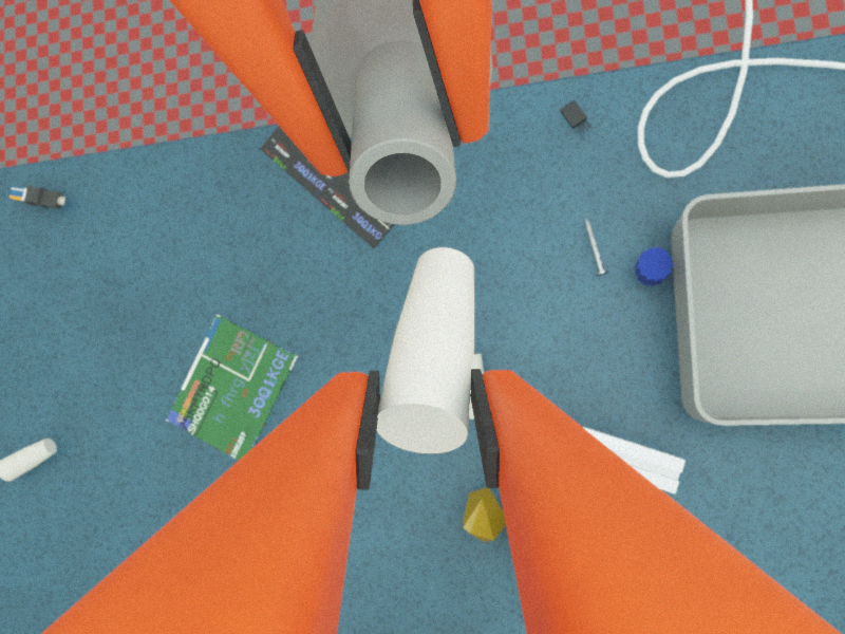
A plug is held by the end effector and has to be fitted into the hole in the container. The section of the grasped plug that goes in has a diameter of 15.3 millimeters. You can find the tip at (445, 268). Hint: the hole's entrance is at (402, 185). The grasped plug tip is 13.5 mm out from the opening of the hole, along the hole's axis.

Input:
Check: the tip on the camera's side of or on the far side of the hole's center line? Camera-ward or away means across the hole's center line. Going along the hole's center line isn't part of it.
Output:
far side
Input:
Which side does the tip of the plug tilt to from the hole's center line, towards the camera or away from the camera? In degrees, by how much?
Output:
towards, 2 deg
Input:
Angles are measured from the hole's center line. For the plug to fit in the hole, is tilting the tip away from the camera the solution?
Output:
Yes
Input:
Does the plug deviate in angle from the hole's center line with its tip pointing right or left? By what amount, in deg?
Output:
right, 9 deg
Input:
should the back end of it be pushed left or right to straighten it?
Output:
right
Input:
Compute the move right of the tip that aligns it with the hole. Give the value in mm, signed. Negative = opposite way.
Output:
-8
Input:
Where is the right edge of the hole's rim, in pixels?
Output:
(441, 183)
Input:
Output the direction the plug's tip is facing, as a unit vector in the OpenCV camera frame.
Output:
[0.13, -0.76, 0.64]
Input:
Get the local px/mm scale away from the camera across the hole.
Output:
3.8
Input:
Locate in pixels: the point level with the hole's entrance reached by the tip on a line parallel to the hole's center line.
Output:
(442, 225)
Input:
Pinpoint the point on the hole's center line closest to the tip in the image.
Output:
(403, 227)
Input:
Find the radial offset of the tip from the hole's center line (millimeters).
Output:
14 mm
